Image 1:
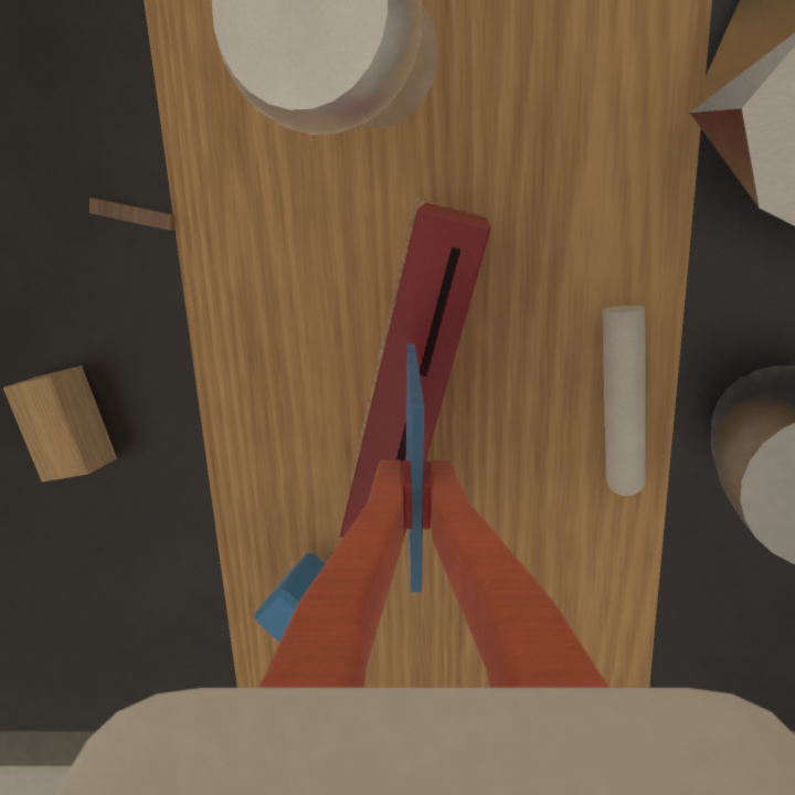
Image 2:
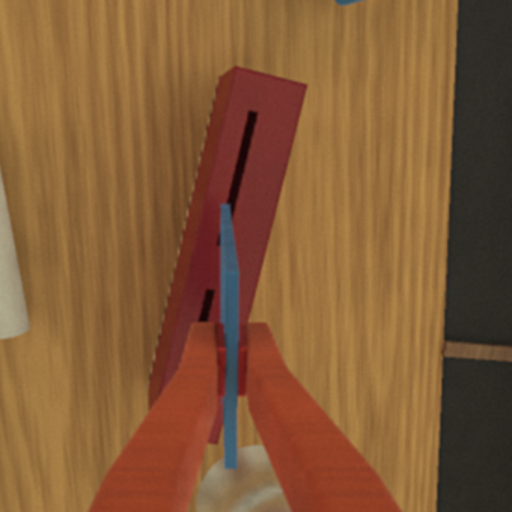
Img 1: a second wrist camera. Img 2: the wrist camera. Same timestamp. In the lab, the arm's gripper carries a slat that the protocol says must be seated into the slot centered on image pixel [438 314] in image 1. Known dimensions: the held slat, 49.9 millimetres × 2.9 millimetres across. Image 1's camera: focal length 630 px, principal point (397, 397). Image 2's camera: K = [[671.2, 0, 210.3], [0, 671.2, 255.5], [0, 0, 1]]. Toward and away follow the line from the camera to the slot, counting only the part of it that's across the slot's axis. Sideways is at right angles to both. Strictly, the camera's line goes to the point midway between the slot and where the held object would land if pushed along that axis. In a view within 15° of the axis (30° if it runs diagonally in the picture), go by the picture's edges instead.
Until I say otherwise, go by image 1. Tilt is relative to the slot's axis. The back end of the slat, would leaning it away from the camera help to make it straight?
Yes
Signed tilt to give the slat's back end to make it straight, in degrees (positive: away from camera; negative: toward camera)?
+6°
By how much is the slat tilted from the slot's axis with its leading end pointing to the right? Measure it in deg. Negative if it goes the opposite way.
-5
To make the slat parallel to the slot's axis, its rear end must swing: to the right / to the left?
Left
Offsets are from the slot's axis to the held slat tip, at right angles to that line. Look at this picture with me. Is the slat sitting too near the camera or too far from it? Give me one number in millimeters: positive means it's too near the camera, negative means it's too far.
-35 mm
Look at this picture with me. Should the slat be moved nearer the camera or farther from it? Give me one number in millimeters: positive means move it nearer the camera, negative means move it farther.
+35 mm
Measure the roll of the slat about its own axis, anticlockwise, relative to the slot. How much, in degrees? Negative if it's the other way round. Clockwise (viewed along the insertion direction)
14
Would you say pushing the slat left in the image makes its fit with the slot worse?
Yes
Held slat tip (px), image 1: (410, 409)
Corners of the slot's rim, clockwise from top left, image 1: (451, 247), (460, 249), (426, 377), (418, 375)
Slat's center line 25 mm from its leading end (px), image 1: (411, 430)
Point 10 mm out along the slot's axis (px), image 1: (437, 320)
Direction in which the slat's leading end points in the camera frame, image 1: [0.00, -0.26, 0.97]
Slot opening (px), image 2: (195, 353)
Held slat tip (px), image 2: (224, 273)
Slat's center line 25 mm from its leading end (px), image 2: (226, 295)
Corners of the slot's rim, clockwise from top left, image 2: (206, 288), (215, 290), (185, 415), (176, 413)
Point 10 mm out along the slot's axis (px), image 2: (197, 361)
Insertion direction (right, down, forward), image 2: [-0.10, -0.18, 0.98]
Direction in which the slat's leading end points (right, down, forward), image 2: [0.00, -0.26, 0.97]
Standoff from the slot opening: 13 mm
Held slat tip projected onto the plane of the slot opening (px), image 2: (220, 266)
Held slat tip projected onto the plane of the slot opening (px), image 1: (413, 397)
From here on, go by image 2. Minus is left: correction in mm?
-20 mm
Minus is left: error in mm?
20 mm
